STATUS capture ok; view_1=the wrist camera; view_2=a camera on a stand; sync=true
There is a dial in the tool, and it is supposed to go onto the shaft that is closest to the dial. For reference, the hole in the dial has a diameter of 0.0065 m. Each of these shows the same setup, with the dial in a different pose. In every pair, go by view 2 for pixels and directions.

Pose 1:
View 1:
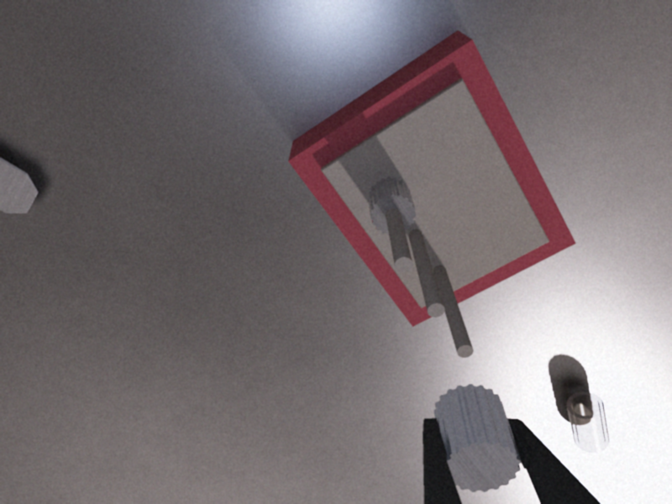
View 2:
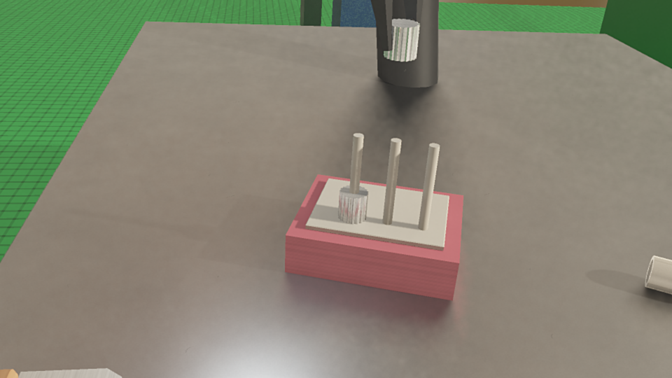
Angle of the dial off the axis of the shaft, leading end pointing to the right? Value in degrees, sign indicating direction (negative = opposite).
0.7
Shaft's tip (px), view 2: (396, 140)

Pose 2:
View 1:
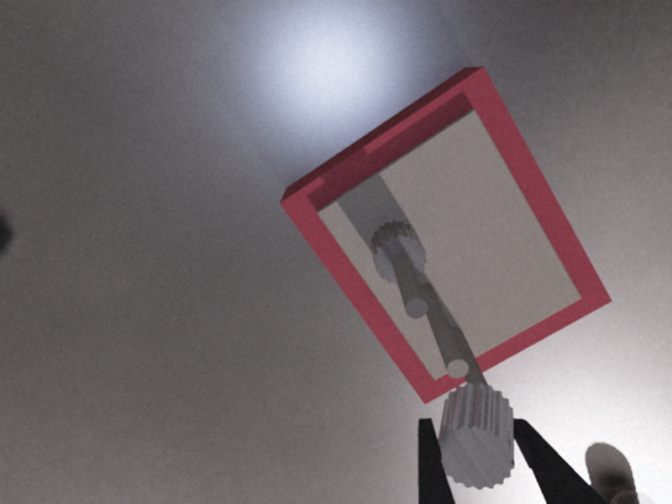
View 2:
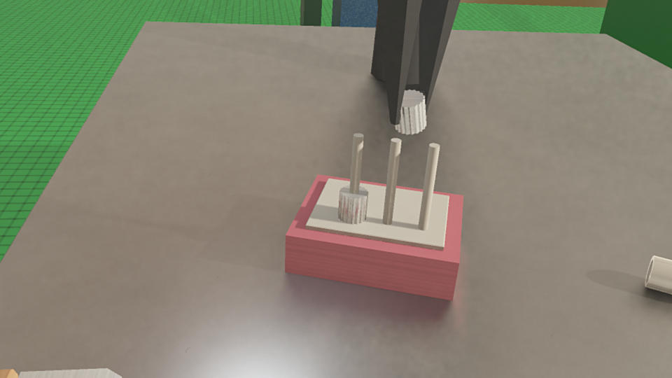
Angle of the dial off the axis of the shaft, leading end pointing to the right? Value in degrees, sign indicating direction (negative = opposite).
9.5
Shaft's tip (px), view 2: (396, 140)

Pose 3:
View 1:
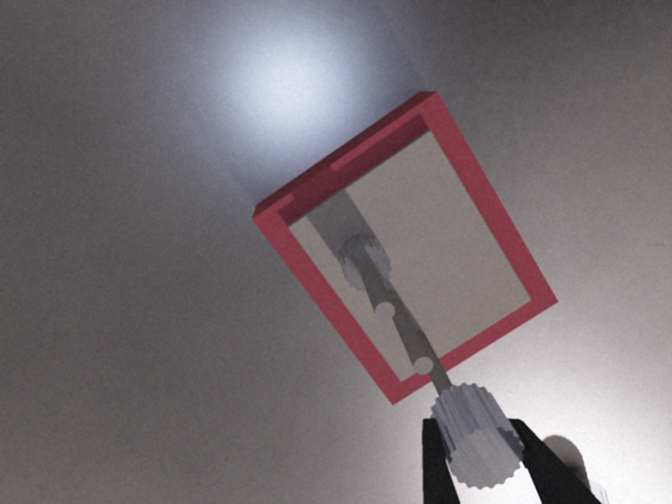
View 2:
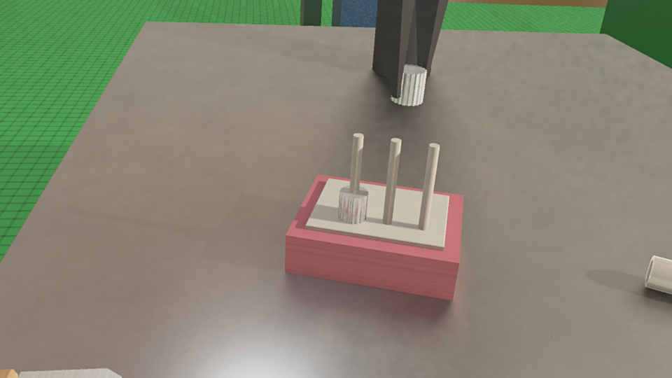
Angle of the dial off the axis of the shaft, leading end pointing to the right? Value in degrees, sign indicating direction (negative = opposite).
-0.6
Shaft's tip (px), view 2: (396, 140)

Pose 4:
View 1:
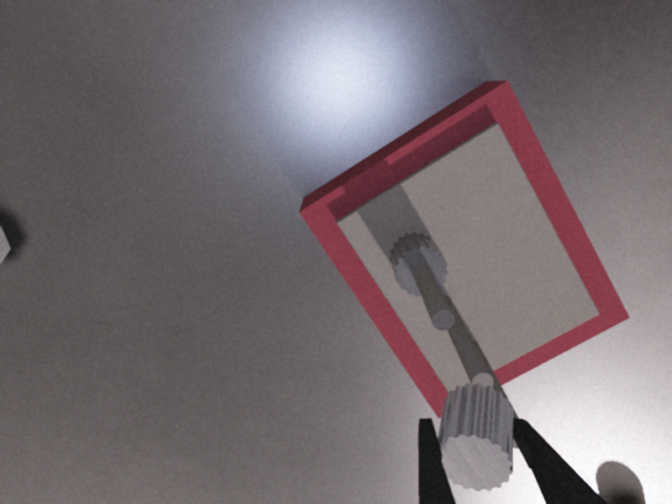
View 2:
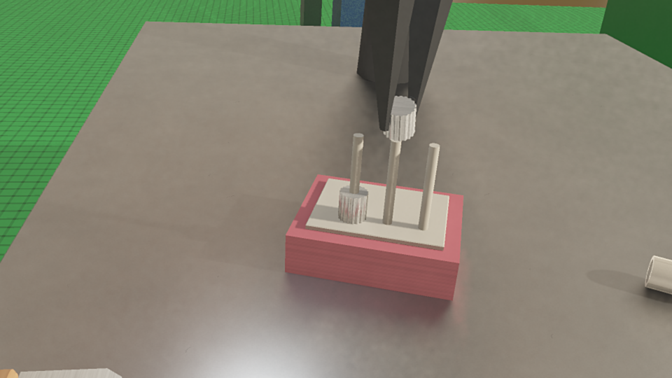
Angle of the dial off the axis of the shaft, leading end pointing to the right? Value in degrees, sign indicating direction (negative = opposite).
2.9
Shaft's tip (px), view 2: (396, 140)

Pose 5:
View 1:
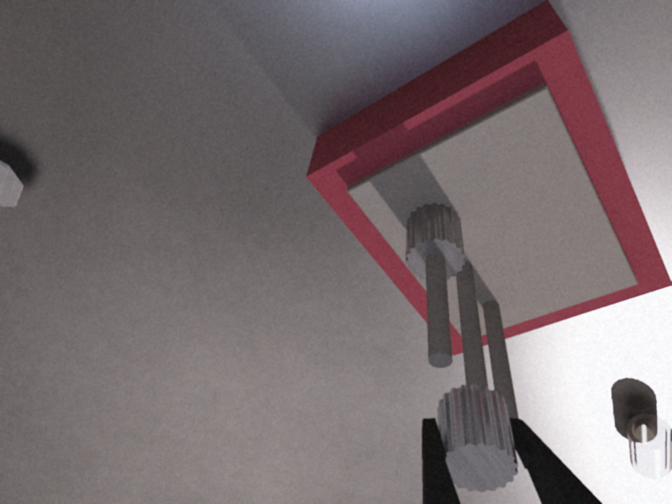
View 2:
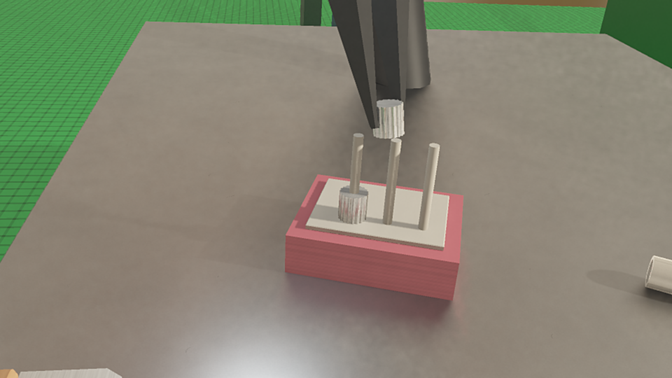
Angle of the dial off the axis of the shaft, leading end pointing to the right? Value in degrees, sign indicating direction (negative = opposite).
8.0
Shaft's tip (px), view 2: (396, 140)

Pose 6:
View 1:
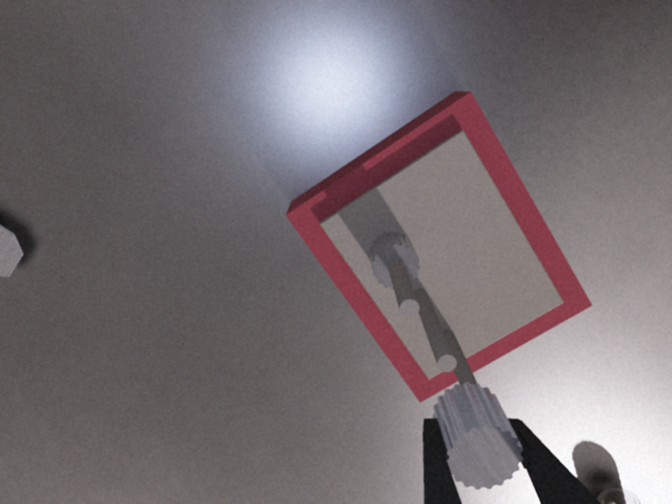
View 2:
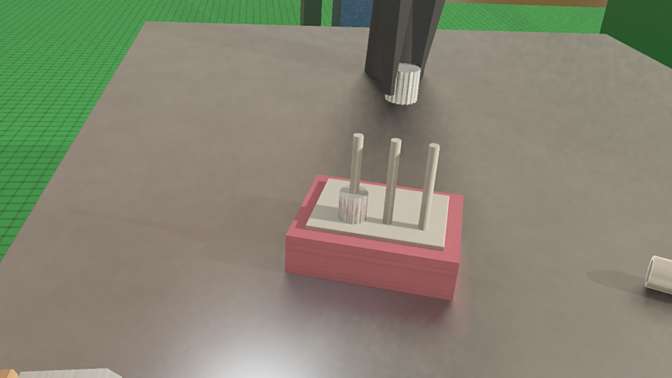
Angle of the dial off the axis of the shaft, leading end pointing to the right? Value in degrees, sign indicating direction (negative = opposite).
0.0
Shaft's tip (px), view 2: (396, 140)
